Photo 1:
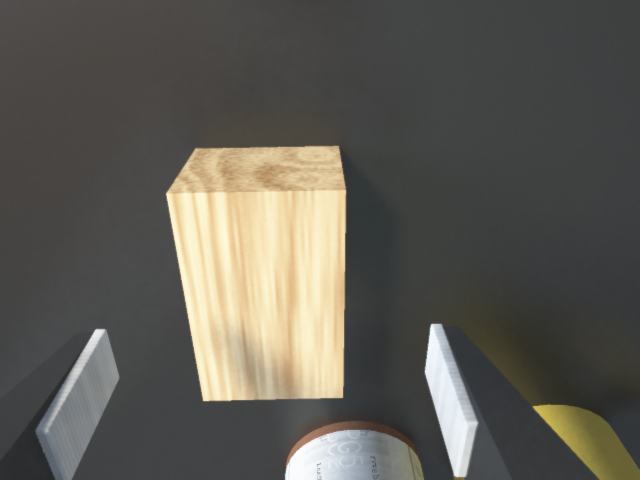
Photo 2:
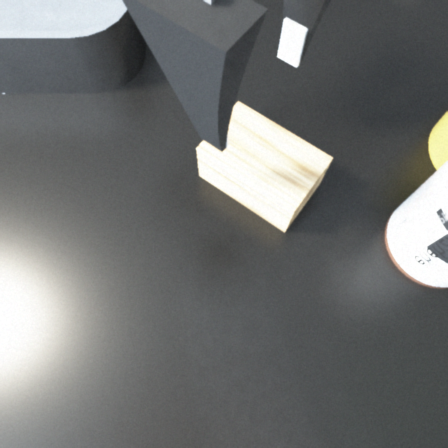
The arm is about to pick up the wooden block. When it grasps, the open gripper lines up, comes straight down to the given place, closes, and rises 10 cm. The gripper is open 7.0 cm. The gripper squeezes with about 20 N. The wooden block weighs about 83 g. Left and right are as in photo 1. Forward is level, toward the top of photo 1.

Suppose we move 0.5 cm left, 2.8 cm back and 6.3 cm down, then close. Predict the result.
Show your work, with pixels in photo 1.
Open fingertips: [177, 295] and [370, 292]
Their height above the table: 1.2 cm
Way in: clear.
The fingers overlap it by 2.6 cm from their tips.
Width at the pads: 4.7 cm
Once gripped, the pads press on it head-on.
Weight: about 83 g
Center of mass: [270, 274], 1.3 cm horizontally from the middle of where it's gripped
The pads can hold that.
Answer: It's held firmly, and lifts cleanly.
